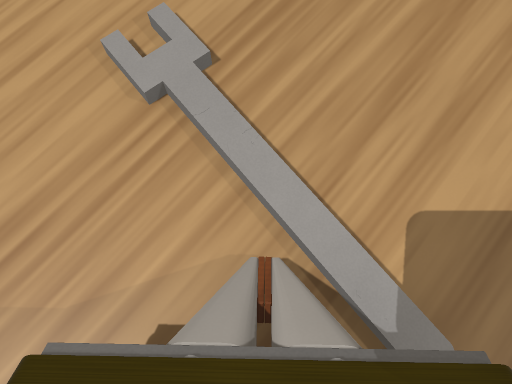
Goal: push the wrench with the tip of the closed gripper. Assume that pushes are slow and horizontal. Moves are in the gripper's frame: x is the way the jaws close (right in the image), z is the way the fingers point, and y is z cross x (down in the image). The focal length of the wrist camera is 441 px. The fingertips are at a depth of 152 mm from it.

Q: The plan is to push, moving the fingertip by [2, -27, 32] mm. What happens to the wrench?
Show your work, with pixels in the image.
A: The push goes from [264, 266] to [271, 155].
In the image, it goes mostly up.
The center of mass is at [249, 156].
The push's line passes right of the center of mass.
Pushing up, right of the center of mass, turns it counterclockwise.
Answer: It slides, and turns counterclockwise by about 15° (seen from above).

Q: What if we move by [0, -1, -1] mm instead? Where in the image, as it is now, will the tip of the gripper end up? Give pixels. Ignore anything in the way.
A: [264, 264]
